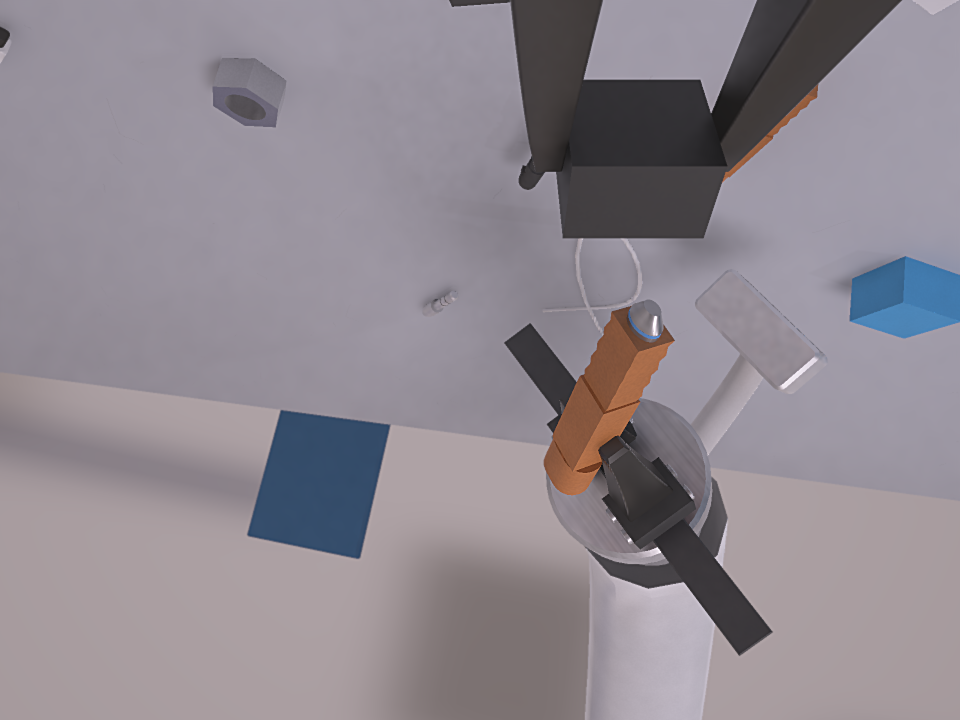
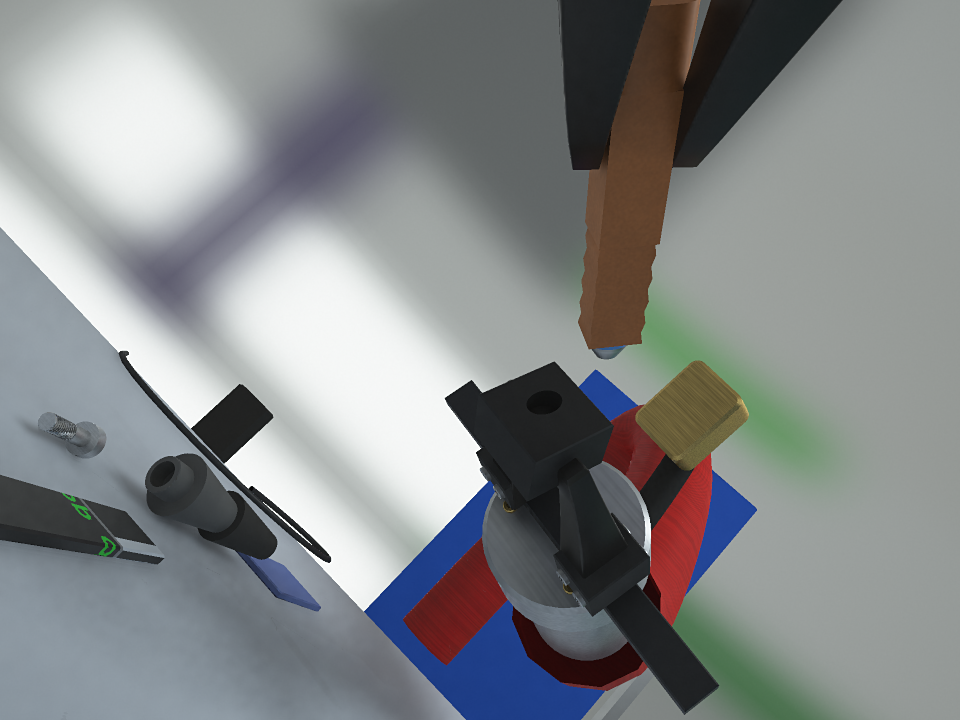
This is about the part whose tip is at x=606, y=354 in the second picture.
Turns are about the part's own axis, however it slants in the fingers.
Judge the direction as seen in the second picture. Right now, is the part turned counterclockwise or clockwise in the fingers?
Counterclockwise
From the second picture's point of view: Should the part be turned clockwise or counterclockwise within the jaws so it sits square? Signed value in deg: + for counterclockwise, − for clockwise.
-7
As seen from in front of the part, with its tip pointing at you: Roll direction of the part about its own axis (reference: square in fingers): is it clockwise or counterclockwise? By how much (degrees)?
Clockwise, 7°
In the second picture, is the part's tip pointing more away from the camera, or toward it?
Away
